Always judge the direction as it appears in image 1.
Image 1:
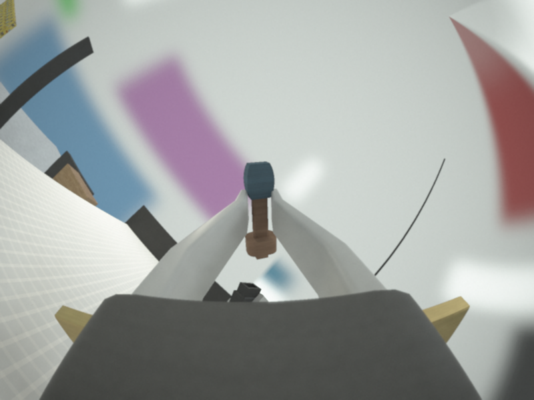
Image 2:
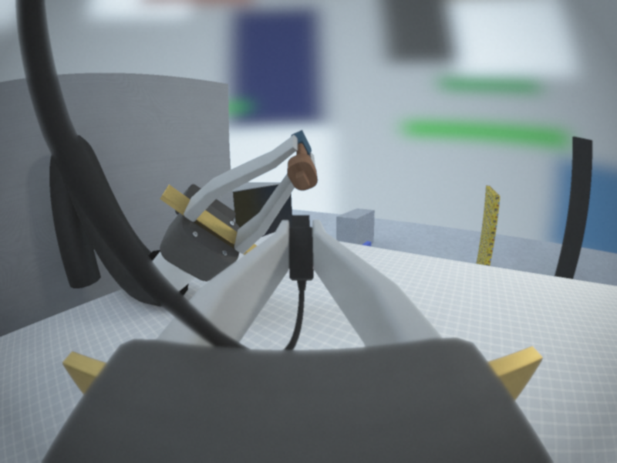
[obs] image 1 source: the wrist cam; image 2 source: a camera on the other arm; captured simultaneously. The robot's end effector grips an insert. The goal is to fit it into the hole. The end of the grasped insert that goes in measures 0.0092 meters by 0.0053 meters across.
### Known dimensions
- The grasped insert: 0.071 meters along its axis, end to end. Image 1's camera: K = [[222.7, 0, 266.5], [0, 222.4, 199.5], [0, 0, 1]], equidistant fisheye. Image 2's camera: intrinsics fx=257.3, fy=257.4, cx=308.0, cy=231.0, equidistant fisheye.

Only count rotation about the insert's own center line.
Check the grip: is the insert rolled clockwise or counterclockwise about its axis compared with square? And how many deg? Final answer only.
counterclockwise, 17°
